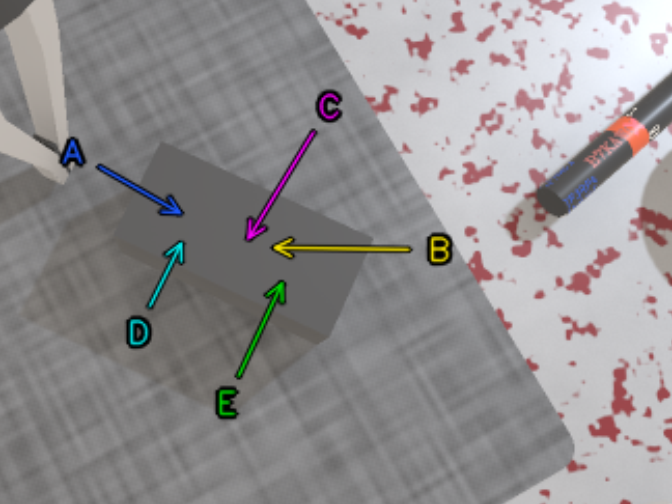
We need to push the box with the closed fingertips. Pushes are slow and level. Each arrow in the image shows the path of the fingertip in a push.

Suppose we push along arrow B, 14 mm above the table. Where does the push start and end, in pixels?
From (409, 249) to (274, 247)

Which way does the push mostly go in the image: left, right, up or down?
left

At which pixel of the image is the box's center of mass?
(241, 246)

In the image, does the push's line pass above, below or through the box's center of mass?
Through it

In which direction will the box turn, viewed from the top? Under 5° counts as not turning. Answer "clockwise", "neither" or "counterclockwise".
neither
